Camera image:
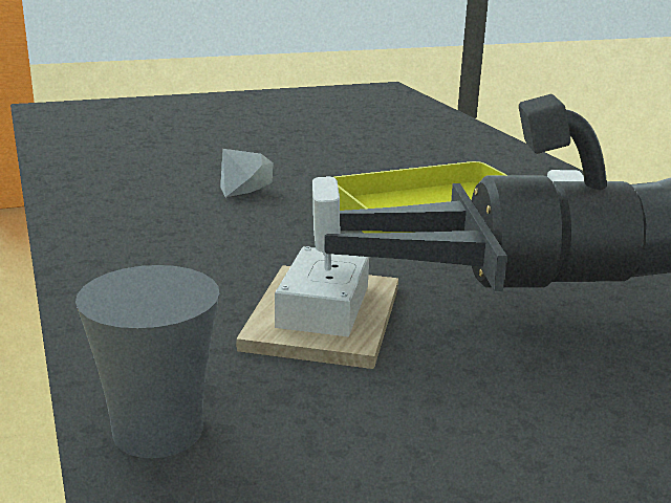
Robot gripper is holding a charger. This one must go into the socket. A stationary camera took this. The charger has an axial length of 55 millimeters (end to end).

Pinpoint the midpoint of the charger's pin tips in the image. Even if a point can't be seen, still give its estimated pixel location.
[327, 262]
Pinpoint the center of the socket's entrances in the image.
[332, 271]
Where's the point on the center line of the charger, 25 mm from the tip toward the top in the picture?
[326, 229]
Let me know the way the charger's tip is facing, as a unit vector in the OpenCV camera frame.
[0.02, 0.85, 0.52]
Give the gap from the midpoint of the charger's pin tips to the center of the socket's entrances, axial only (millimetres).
7.6
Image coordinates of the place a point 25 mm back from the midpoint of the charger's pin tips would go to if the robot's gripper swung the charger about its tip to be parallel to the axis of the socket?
[328, 227]
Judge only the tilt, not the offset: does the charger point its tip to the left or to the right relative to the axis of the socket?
Right
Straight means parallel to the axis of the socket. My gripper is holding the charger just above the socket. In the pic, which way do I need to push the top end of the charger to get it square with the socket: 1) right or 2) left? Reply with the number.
1
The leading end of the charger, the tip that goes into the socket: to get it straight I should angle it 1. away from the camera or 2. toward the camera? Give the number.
2
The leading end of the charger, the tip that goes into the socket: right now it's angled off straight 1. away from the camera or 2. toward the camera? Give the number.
1
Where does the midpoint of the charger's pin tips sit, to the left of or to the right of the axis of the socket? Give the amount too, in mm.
3.6 mm left
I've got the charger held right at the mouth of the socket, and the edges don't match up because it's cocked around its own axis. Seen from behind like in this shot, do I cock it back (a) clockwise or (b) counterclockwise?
a
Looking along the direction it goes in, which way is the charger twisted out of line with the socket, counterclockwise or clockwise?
It's twisted 16° counterclockwise out of line.
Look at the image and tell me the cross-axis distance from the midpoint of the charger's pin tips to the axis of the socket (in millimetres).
3.8
